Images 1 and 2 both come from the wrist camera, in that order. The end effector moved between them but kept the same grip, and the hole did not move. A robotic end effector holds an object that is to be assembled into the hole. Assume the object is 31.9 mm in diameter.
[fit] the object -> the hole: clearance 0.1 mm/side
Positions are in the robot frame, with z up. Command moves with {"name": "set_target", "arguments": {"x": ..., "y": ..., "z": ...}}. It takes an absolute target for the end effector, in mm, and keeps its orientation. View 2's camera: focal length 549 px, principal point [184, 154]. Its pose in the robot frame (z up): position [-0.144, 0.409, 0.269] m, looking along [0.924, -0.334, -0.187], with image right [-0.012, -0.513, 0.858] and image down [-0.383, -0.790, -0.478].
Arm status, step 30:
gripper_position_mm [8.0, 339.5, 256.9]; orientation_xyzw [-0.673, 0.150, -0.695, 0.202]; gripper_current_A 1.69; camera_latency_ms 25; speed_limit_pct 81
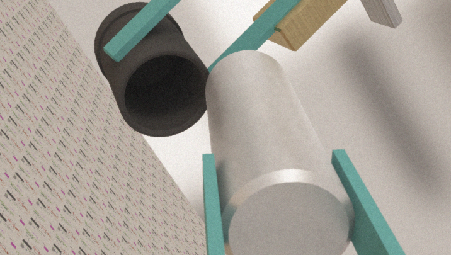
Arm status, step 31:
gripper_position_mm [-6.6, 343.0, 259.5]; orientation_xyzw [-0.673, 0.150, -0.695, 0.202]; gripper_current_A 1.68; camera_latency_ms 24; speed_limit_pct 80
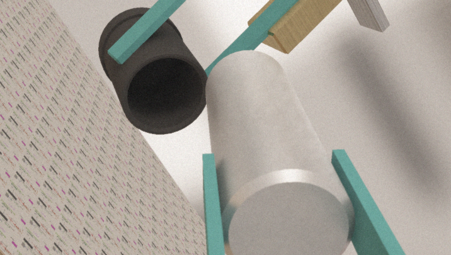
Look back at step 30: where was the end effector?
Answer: [8.0, 339.5, 256.9]
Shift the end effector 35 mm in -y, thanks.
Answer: {"name": "set_target", "arguments": {"x": -6.6, "y": 308.0, "z": 259.5}}
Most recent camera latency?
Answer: 24 ms
